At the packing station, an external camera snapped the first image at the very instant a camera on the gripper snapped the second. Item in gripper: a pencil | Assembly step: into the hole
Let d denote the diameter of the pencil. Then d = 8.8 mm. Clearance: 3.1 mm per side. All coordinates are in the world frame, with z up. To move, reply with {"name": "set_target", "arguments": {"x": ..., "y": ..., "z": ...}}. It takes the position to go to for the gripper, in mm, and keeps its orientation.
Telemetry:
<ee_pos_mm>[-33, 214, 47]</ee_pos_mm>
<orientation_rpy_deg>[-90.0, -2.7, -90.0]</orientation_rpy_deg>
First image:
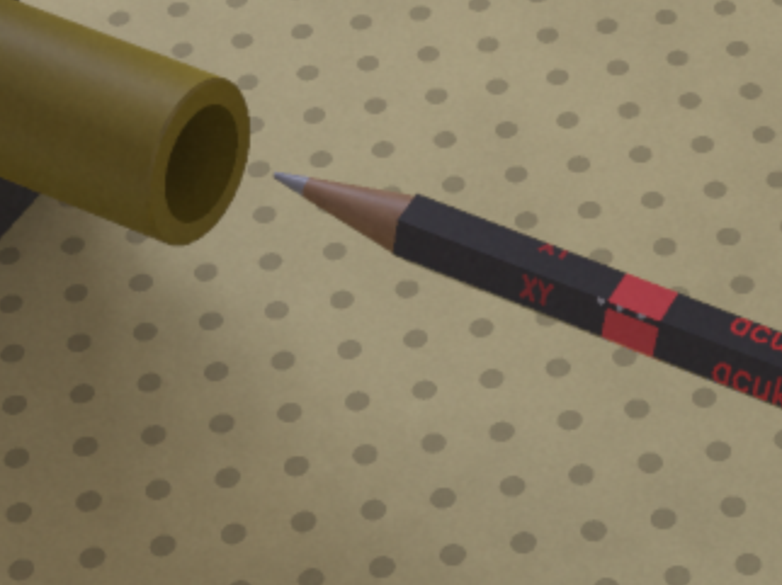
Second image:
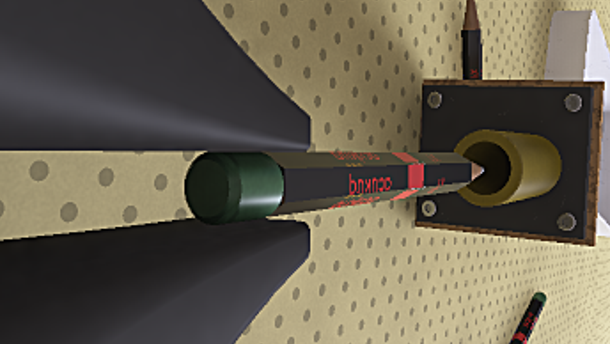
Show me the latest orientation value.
[-90.0, -2.7, -90.0]
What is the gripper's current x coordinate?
-33
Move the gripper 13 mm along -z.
{"name": "set_target", "arguments": {"x": -33, "y": 214, "z": 34}}
